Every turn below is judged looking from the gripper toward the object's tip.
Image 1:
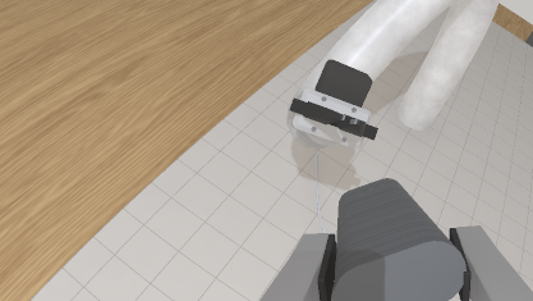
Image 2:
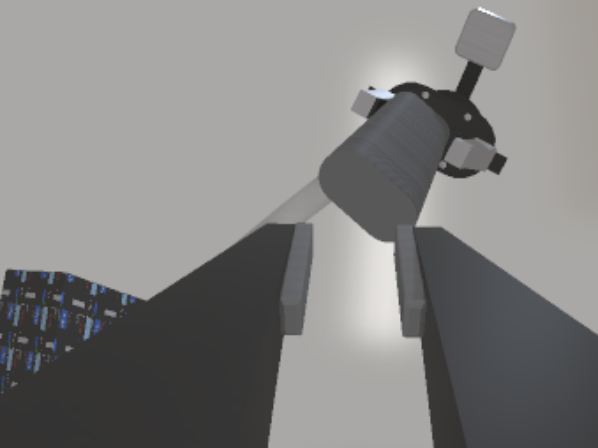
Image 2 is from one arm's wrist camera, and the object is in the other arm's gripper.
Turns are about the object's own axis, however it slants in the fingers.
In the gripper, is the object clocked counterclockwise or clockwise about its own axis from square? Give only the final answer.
Counterclockwise
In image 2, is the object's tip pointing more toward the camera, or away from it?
Toward
